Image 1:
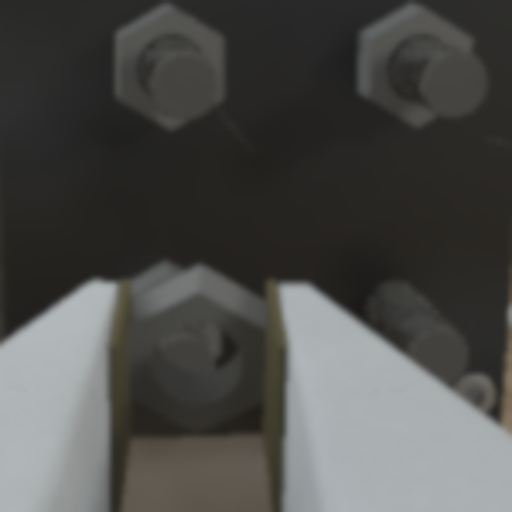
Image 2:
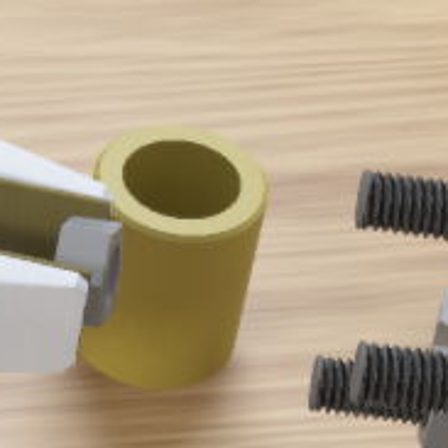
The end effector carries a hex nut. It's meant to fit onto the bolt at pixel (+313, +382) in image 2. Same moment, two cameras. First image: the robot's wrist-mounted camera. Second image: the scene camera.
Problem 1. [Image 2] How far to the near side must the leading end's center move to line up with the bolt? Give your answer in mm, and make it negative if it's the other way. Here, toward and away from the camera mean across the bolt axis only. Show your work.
Image 2: leading end at (112, 275), bolt at (313, 382)
Image 1: leading end at (199, 333), bolt at (183, 366)
Let g be the gap along the axis, d the offset away from image 2's camera, and s the offset downward in image 2
s ≈ -10.6 mm
In image 2 it looks 27.7 mm out along the axis: 0.99 g + 0.1 d = 27.7
In image 1 it looks 2.6 mm across the axis (right is positive): -0.9 d + 0.43 s = 2.6
Solving: g = 28.8 mm, d = -8.0 mm
So: -8.0
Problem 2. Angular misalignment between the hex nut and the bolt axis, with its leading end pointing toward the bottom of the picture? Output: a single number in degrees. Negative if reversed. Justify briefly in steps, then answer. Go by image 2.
Leading end at (112, 275)
10 mm back along its center line: (38, 264)
If it were straight, that would be at (37, 265)
The difference has a component of 1.1 px toward the top of the picture
At about 7.56 px/mm, that's 1.1 / 7.56 = 0.1 mm
Its back end leans asin(0.1 / 10) = 1° that way, so its leading end points toward the bottom of the picture
So: 1
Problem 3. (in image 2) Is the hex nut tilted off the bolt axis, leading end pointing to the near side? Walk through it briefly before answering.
If it were straight, the hex nut would be seen about 88° from end-on
It's seen about 99° from end-on
Its back end leans 99 - 88 = 11° to the far side, so its leading end points to the near side
So: Yes
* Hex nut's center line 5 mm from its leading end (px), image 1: (197, 355)
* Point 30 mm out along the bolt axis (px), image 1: (215, 462)
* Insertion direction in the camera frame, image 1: [-0.12, -0.30, 0.95]
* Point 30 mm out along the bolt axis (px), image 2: (89, 352)
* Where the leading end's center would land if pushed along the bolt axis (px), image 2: (331, 304)
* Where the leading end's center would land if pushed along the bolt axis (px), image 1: (170, 260)
